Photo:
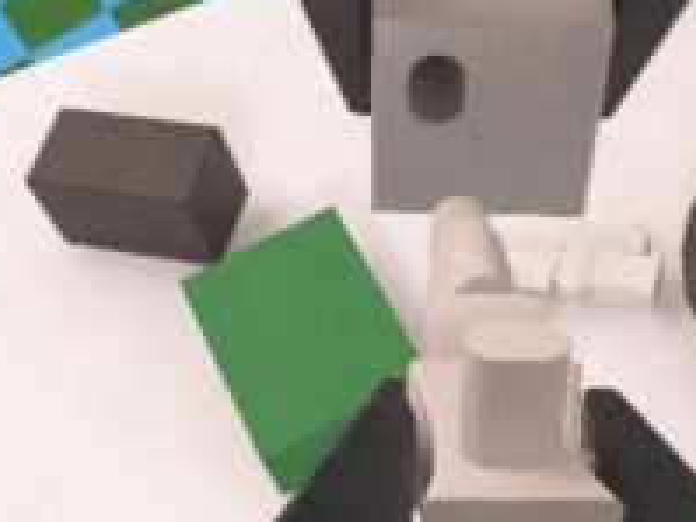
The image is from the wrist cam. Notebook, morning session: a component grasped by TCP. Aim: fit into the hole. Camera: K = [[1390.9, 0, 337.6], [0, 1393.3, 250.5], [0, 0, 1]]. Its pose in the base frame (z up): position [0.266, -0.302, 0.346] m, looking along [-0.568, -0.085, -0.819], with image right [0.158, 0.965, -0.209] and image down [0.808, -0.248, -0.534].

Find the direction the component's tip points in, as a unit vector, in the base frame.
[-0.88, 0.04, -0.48]
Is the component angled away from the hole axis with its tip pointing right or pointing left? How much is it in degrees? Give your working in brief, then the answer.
Tip at (458, 235)
30 mm back along its center line: (485, 400)
If it were straight, that would be at (464, 475)
The difference has a component of 21.8 px right
At about 11.88 px/mm, that's 21.8 / 11.88 = 1.8 mm
Its tail end leans asin(1.8 / 30) = 3° that way, so its tip points left
Answer: Left, 3 degrees
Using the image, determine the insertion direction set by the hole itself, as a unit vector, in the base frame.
[-0.96, 0.15, -0.22]
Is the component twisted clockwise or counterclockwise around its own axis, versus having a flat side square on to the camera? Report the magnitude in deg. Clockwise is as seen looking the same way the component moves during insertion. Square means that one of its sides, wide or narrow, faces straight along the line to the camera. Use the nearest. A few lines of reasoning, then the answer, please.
Across its tip, its midline runs from (430, 235) to (486, 235)
Square to the camera, that would run from (430, 240) to (485, 231)
So it's rolled about 11° clockwise
Answer: Clockwise, 11 degrees
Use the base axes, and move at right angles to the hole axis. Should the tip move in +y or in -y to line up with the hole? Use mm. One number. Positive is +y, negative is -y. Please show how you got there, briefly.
Move right ≈ -2.0 mm, along [0.19, 0.97, -0.13]
Move away from the camera ≈ 0.0 mm, along [0.19, -0.17, -0.97]
y: -2.0 × 0.97 + 0.0 × -0.17 = -1.9 mm
Answer: -1.9
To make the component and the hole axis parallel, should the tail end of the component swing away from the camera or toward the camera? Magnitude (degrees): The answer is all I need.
Away, 17 degrees
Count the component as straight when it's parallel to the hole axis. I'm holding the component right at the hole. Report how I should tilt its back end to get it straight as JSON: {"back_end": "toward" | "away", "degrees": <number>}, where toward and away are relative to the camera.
{"back_end": "away", "degrees": 17}
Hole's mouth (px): (436, 89)
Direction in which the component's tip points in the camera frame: [0.00, -0.46, 0.89]
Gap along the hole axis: 24.2 mm
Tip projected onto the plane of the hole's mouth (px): (454, 89)
